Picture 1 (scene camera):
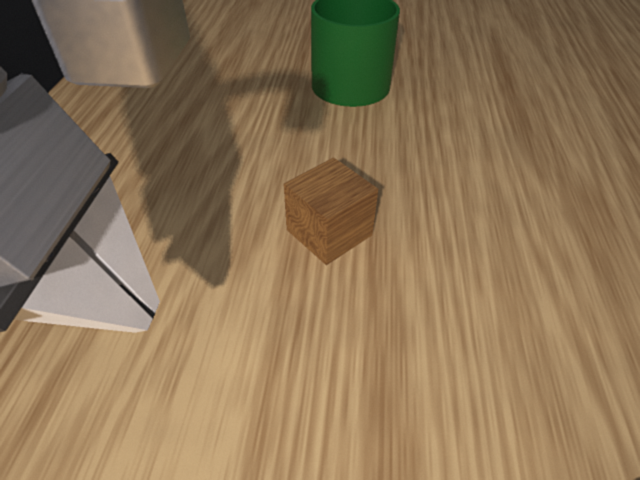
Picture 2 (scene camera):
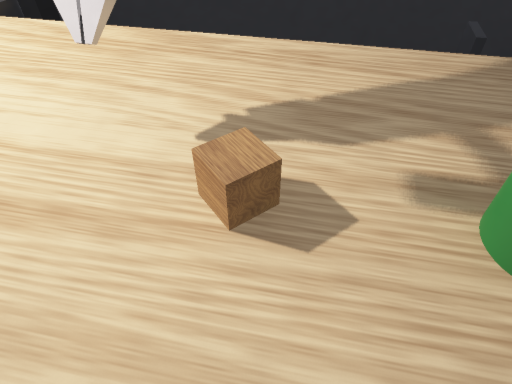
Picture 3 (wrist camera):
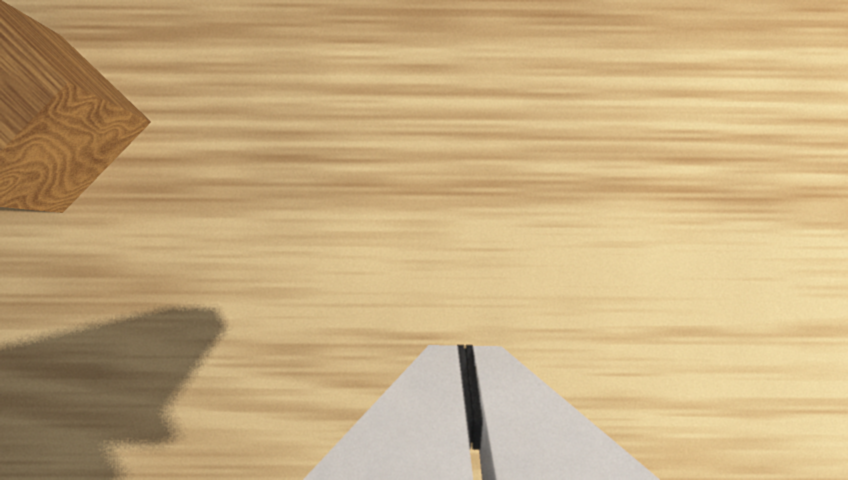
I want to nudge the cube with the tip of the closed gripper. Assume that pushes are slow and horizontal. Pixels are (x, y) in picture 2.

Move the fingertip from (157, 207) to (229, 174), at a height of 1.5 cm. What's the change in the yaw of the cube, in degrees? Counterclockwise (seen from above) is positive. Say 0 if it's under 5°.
-71

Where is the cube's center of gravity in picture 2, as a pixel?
(237, 177)
